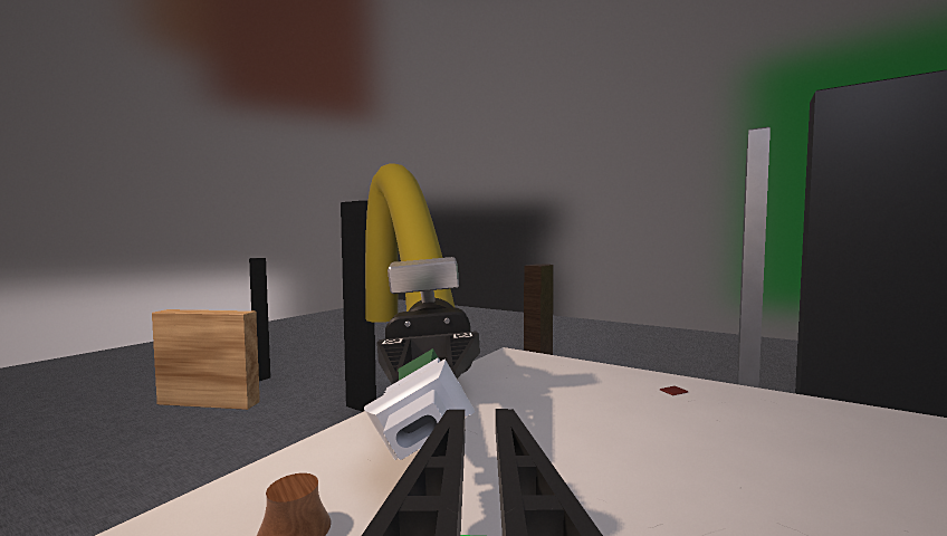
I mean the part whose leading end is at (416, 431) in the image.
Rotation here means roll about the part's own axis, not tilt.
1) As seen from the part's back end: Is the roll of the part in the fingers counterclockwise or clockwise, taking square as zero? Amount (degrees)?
clockwise, 26°
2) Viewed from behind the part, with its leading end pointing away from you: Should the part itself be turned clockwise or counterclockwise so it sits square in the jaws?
counterclockwise
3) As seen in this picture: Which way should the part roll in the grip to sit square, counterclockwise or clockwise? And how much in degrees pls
clockwise, 26°
